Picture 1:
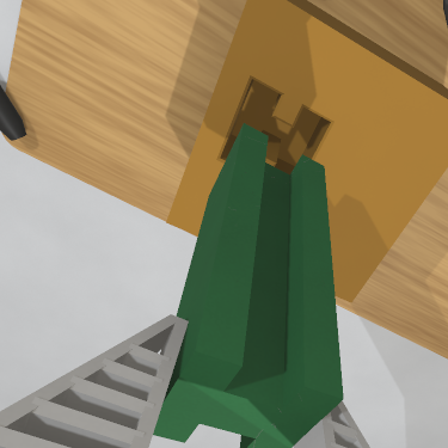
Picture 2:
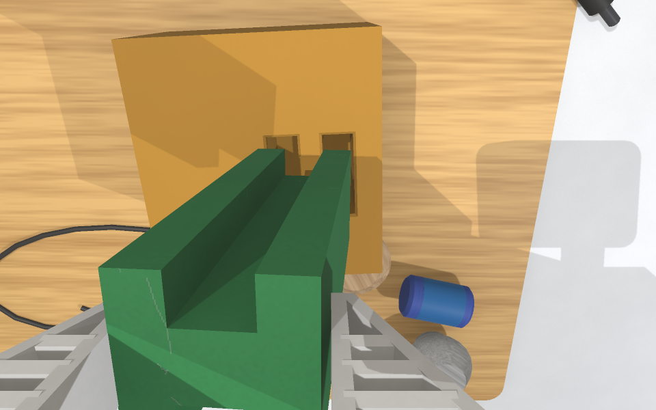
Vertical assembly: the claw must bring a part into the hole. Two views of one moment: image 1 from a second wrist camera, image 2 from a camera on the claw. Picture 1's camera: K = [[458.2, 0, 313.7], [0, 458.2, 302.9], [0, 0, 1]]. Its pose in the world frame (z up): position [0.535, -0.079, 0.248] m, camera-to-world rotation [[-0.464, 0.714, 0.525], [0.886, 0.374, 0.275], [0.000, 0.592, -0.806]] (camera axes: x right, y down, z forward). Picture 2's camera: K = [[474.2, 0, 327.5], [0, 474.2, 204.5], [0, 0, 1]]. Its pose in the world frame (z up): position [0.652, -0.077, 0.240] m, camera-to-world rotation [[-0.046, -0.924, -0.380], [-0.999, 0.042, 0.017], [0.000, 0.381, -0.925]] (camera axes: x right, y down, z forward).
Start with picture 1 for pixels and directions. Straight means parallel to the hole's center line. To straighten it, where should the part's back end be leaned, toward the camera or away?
It should be leaned toward the camera.
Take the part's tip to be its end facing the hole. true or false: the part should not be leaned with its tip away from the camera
false
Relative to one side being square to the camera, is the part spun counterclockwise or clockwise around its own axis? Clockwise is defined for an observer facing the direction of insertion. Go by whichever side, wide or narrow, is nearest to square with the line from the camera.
Clockwise
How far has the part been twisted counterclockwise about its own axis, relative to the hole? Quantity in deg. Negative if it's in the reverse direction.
-3
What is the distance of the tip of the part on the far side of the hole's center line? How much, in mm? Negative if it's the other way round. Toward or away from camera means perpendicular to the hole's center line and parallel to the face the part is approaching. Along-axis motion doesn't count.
5
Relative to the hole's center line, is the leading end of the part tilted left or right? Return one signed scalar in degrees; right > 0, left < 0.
-3
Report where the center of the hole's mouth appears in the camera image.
(274, 141)
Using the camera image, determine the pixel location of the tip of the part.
(265, 181)
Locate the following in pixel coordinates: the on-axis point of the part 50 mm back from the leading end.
(255, 273)
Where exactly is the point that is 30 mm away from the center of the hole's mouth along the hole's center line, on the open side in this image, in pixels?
(267, 168)
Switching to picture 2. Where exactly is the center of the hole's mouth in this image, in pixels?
(311, 177)
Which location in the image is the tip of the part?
(304, 194)
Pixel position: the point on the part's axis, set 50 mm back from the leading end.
(275, 251)
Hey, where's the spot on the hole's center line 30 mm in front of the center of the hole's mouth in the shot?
(309, 206)
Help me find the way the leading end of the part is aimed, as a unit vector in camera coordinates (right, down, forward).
[0.09, -0.28, 0.96]
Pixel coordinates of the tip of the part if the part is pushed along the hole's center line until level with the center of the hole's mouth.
(308, 166)
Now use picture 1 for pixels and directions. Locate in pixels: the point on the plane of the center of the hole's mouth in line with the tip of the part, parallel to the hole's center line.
(271, 152)
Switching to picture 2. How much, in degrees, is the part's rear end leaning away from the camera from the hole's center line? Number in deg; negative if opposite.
-5
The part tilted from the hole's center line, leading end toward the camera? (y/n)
No
